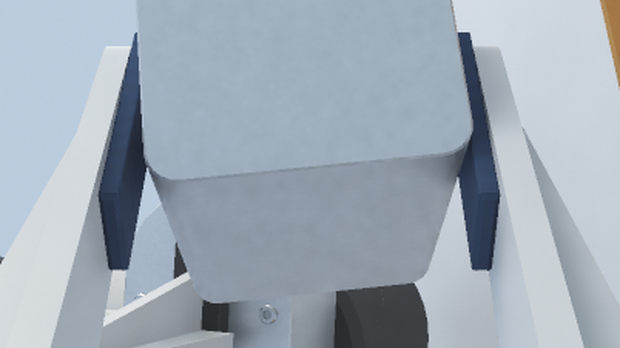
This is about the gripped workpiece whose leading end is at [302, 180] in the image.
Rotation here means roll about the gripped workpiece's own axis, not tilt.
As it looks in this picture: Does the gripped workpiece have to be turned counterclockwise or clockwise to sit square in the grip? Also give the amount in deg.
Clockwise, 6°
